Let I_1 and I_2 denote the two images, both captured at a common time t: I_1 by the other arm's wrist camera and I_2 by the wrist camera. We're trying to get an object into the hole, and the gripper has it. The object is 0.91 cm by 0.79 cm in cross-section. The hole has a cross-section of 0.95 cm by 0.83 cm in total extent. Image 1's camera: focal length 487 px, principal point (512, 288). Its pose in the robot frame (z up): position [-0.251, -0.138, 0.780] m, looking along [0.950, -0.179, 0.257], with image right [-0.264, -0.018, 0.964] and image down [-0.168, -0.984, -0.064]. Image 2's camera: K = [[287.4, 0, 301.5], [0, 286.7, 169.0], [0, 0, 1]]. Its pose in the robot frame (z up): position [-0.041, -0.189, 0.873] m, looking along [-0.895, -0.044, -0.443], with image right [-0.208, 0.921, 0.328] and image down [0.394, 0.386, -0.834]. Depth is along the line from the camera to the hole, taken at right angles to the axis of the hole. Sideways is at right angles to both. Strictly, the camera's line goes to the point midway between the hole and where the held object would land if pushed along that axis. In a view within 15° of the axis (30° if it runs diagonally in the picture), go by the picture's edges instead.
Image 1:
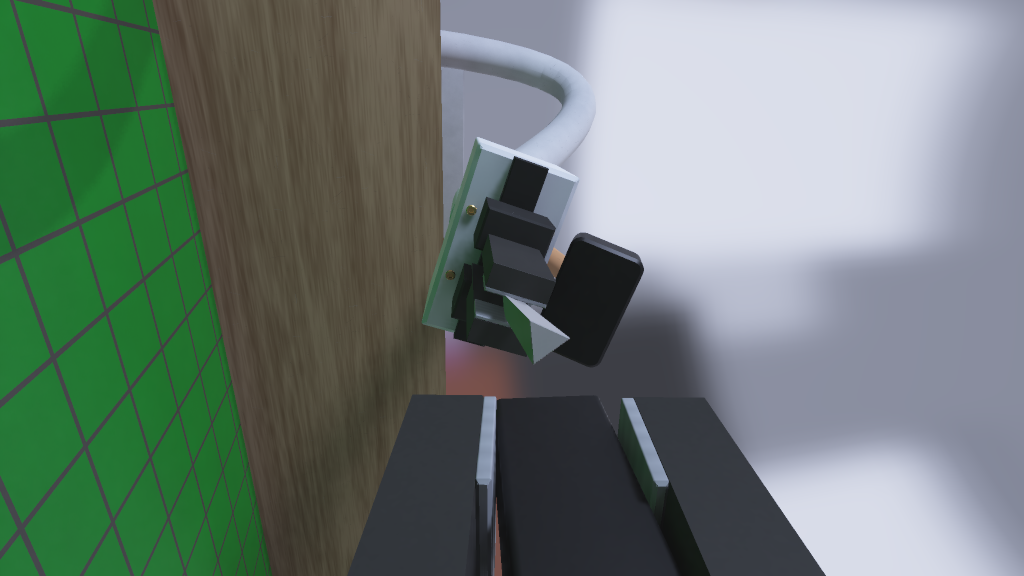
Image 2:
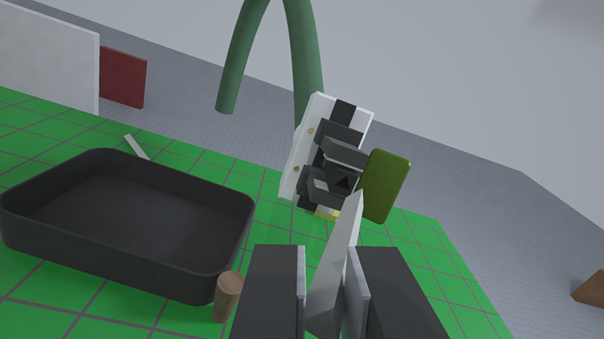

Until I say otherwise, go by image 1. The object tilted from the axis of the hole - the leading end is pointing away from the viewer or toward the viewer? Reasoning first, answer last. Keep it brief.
Leading end at (544, 341)
50 mm back along its center line: (519, 314)
If it were straight, that would be at (519, 267)
The difference has a component of 42.9 px away from the viewer
At about 3.15 px/mm, that's 42.9 / 3.15 = 13.6 mm
Its rear end leans asin(13.6 / 50) = 16° that way, so its leading end points toward the viewer
=> Toward

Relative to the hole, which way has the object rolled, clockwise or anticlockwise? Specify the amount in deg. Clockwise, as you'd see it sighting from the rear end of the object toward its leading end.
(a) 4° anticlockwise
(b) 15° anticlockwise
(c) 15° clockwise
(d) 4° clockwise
d

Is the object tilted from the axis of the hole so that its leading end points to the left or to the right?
Right
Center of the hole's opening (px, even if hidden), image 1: (545, 435)
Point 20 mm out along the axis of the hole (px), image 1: (528, 367)
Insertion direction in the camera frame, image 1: [0.09, 0.33, -0.94]
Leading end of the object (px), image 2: (357, 197)
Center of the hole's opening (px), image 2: (343, 183)
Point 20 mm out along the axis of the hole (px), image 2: (349, 197)
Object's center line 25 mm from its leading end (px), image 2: (352, 215)
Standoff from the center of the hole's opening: 29.0 mm
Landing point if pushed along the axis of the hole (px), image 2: (347, 177)
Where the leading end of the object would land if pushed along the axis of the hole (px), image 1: (574, 430)
